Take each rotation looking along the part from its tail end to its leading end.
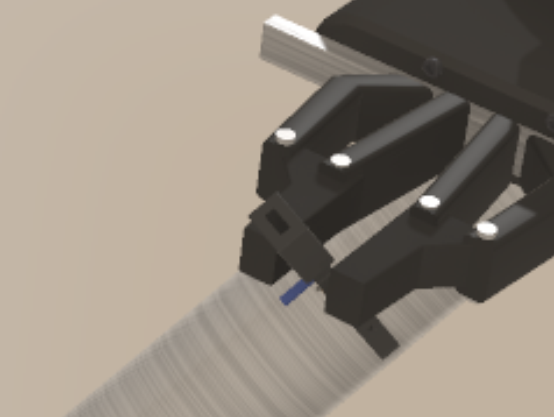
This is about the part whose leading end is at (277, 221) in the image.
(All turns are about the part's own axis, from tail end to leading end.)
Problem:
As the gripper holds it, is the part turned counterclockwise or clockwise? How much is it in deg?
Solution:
21.8° counterclockwise

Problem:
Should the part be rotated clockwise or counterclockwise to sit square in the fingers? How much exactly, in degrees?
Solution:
21.8° clockwise
